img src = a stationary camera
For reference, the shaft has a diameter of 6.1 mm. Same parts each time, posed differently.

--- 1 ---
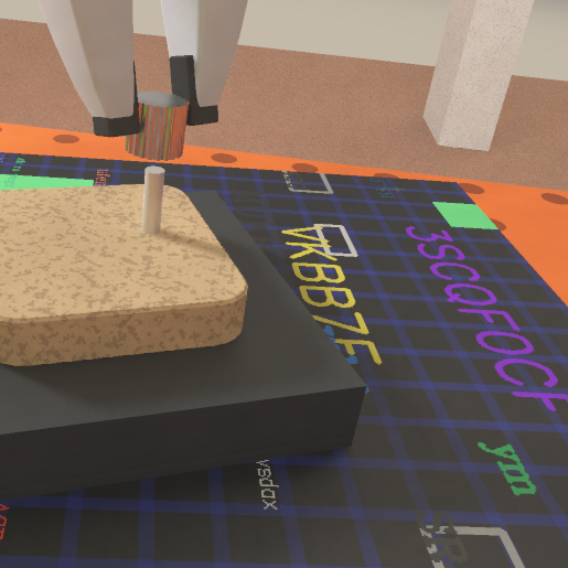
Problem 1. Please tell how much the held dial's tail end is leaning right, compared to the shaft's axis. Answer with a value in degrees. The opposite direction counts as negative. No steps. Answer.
+2
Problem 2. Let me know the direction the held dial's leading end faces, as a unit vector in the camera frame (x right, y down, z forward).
[-0.12, 0.89, 0.44]

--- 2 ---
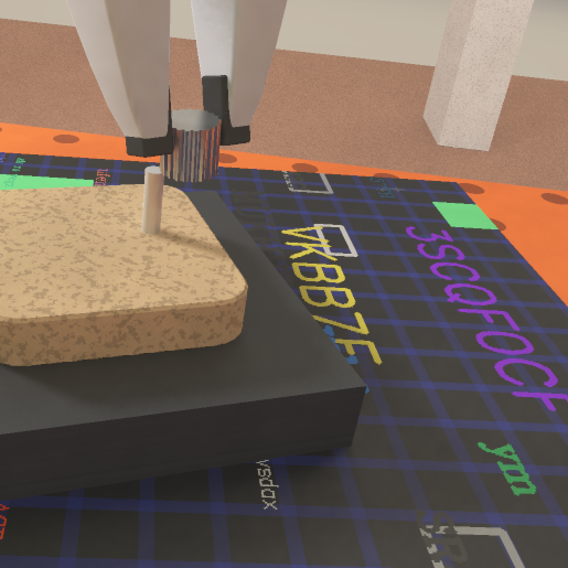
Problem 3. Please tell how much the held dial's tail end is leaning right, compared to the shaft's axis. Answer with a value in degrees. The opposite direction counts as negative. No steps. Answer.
-3
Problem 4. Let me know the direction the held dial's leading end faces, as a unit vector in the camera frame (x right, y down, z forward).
[-0.03, 0.84, 0.53]

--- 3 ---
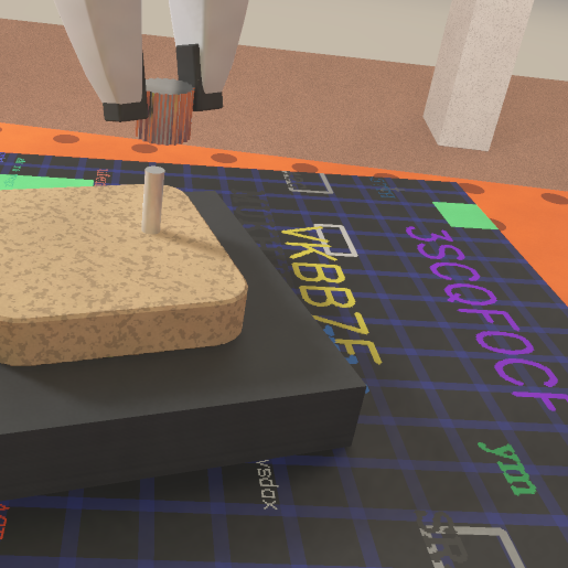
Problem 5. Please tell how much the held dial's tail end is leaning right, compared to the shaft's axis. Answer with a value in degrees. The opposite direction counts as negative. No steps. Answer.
0
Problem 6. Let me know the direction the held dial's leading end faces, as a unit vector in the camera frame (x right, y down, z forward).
[-0.08, 0.87, 0.49]

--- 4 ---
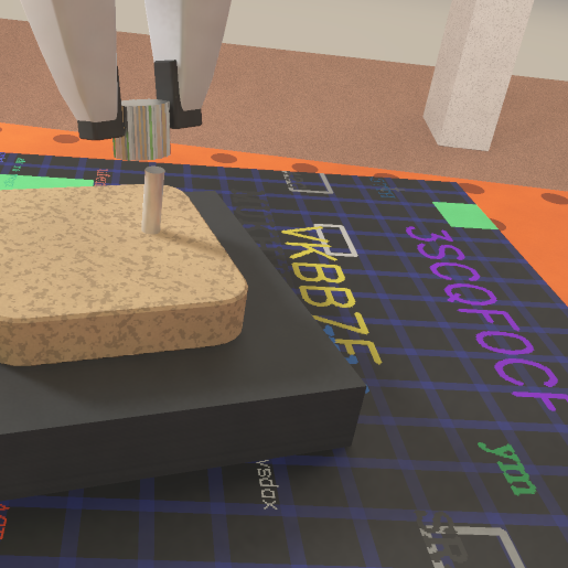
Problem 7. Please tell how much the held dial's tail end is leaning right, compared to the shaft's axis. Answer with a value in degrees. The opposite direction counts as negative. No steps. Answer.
-6
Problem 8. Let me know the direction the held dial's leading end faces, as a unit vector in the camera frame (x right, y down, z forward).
[0.03, 0.95, 0.32]

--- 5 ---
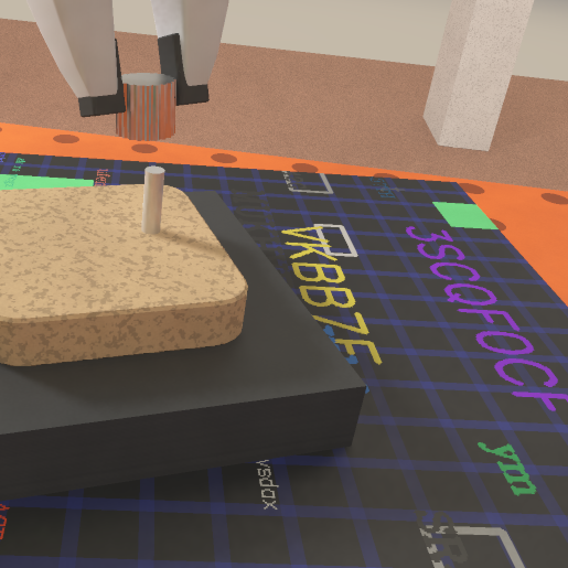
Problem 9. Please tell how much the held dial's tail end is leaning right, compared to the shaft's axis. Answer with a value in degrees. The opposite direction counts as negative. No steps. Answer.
-3
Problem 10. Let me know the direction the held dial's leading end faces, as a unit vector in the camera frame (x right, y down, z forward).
[-0.02, 0.90, 0.44]

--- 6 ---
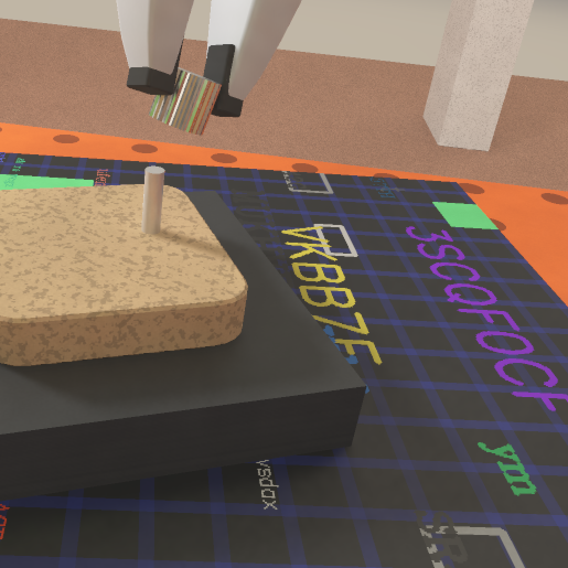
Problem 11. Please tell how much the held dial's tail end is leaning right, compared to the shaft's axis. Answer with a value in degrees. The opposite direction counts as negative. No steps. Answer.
+16
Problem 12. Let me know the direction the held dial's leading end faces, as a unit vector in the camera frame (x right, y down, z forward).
[-0.36, 0.90, 0.27]
